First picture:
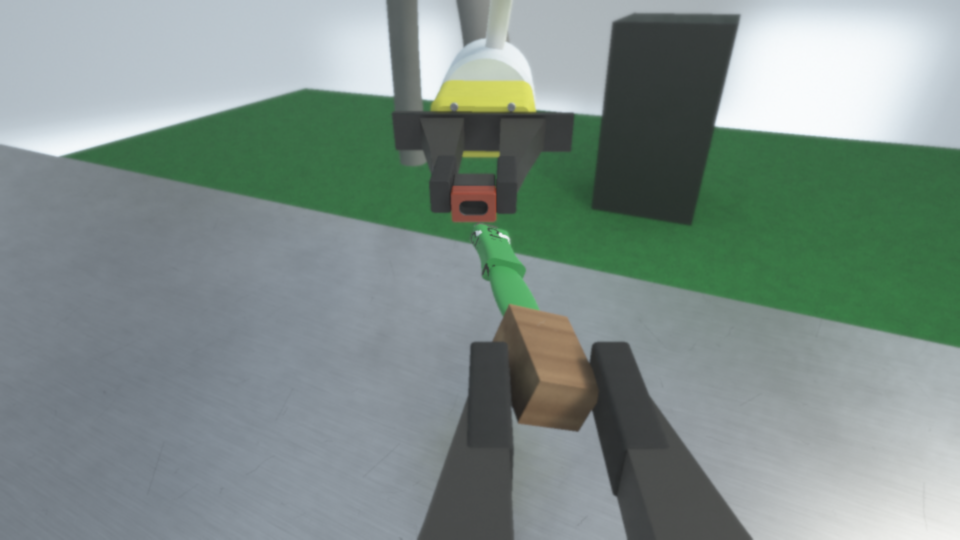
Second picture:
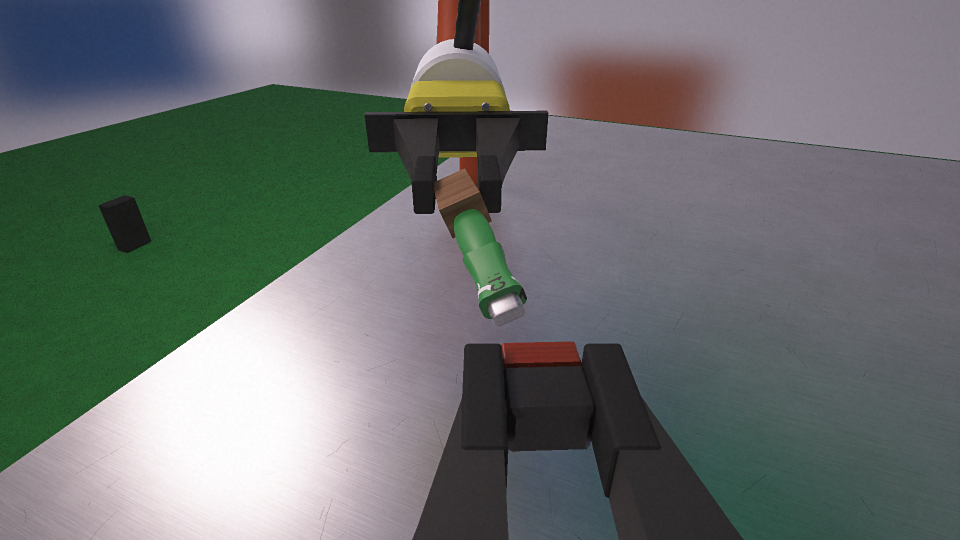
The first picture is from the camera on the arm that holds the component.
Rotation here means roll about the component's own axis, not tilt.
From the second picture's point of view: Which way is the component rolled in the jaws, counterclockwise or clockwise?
counterclockwise
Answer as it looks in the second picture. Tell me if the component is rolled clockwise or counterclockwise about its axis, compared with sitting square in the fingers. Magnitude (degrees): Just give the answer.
counterclockwise, 21°
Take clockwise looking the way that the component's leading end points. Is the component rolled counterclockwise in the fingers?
no
